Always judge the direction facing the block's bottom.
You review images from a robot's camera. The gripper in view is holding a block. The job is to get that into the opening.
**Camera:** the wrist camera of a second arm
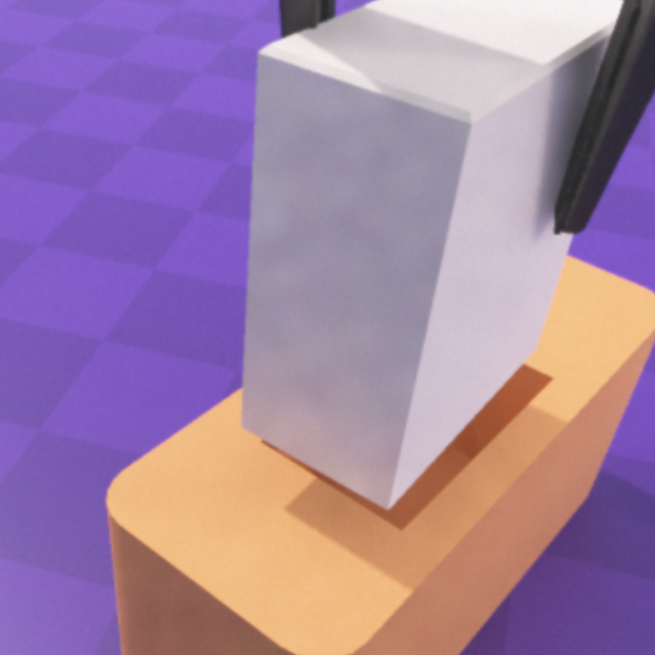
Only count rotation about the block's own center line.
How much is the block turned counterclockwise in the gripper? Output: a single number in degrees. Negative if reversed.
26
